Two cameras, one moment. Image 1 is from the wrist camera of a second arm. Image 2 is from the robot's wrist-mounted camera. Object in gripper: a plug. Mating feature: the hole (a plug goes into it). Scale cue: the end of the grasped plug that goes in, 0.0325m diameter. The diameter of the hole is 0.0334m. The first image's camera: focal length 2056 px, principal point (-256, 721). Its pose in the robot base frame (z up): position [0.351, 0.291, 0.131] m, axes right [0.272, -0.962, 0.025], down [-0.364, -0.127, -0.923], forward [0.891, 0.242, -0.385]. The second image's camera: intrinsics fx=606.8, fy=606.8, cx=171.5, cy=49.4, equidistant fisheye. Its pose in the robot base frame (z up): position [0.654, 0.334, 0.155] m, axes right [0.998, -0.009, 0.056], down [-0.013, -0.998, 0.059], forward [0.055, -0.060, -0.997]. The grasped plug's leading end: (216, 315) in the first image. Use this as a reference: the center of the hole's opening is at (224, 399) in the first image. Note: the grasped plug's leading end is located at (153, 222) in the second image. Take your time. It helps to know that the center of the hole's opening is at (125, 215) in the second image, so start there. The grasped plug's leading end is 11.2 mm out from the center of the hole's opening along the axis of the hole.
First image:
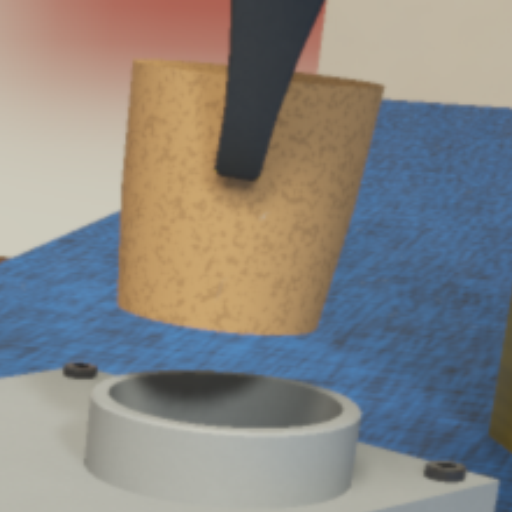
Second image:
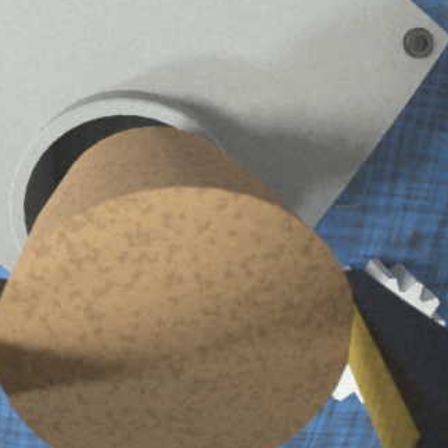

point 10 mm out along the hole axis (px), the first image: (232, 330)
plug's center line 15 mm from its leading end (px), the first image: (234, 209)
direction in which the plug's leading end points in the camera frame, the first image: [-0.09, 0.93, 0.36]
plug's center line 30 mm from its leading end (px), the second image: (174, 337)
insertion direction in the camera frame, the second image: [-0.06, -0.06, 1.00]
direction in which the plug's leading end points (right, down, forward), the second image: [-0.10, -0.11, 0.99]
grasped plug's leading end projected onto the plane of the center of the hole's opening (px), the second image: (151, 199)
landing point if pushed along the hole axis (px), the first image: (207, 391)
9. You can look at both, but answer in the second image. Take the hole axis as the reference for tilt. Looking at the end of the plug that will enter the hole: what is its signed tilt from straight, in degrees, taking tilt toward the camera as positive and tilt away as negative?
3°
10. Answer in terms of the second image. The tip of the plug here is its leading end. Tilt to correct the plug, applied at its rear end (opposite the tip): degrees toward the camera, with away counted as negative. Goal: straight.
3°
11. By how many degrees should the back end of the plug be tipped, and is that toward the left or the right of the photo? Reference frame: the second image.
2°, toward the left.
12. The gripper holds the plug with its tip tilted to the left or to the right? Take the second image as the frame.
The tip is tilted to the left.
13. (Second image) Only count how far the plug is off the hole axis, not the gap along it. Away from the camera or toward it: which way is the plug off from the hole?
toward
